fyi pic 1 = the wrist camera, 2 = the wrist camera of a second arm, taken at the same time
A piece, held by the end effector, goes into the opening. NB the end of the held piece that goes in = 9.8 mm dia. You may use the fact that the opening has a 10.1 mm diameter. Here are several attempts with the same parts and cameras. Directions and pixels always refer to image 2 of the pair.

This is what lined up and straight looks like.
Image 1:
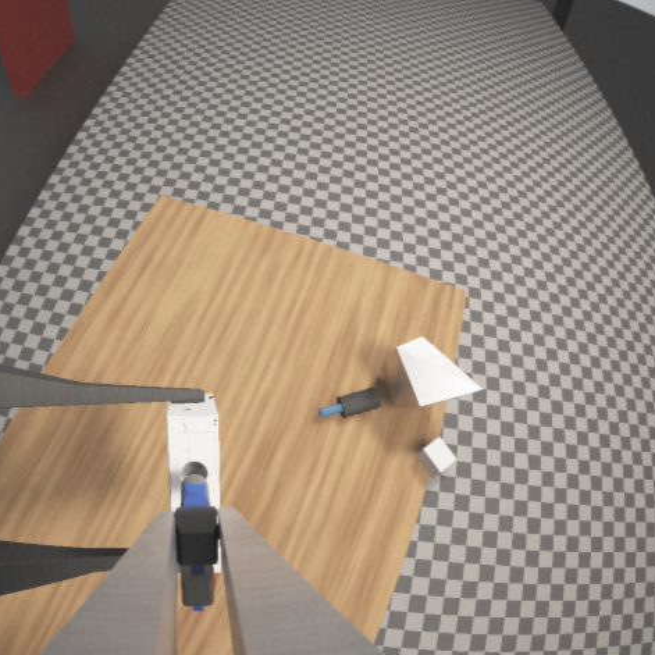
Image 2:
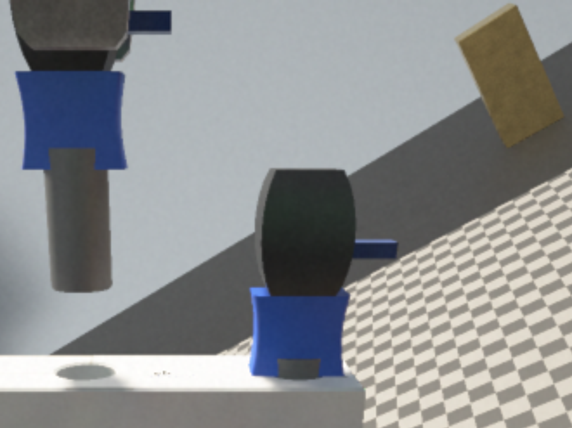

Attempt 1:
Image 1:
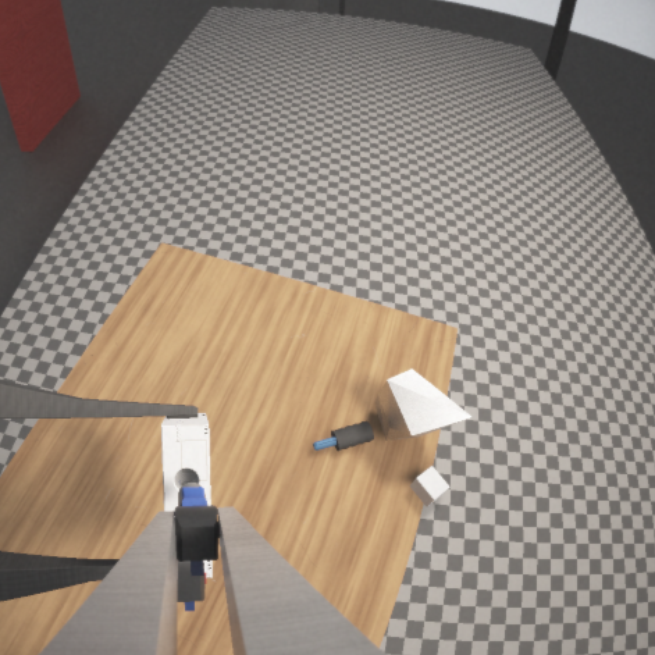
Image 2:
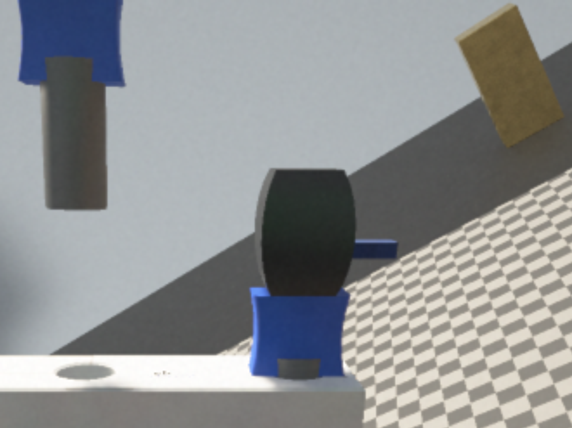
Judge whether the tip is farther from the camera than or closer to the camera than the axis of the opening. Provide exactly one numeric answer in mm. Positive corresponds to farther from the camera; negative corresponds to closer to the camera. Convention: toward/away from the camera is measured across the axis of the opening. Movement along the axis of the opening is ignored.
2.1

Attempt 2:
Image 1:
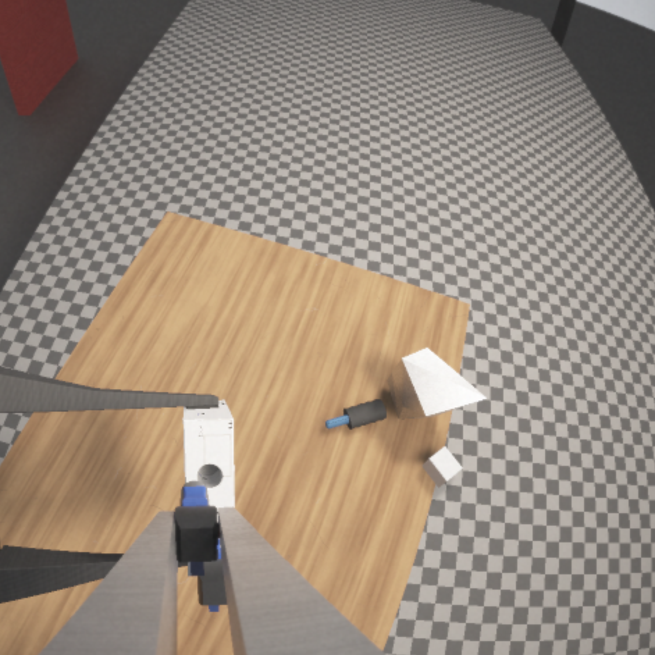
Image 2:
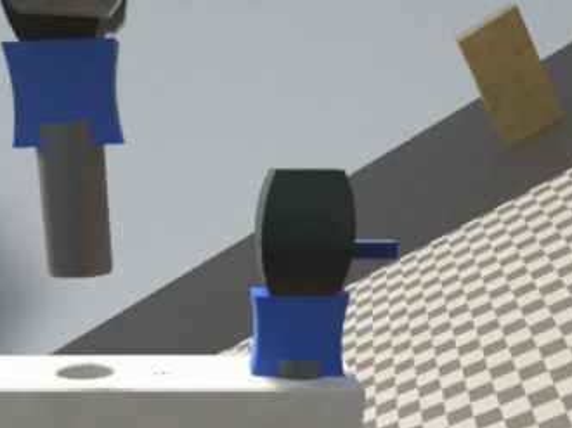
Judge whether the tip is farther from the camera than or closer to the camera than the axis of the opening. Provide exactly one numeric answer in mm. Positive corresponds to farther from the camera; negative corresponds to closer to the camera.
-6.3

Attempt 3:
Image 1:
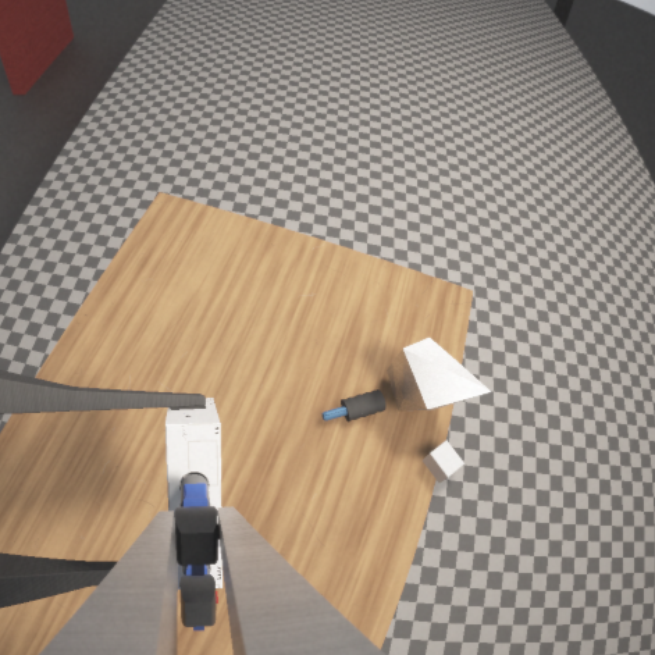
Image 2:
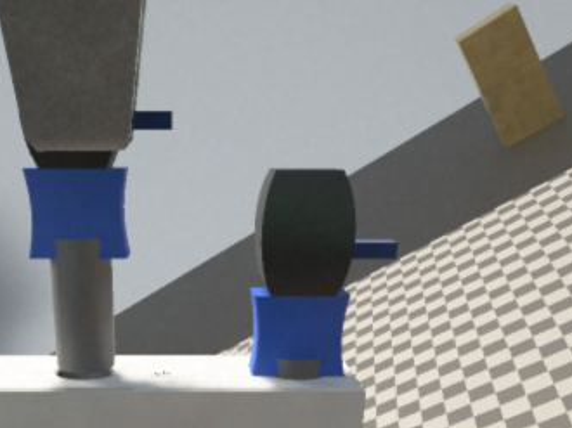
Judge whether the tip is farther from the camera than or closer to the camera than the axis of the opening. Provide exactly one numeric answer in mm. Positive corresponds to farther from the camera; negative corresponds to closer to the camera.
0.1
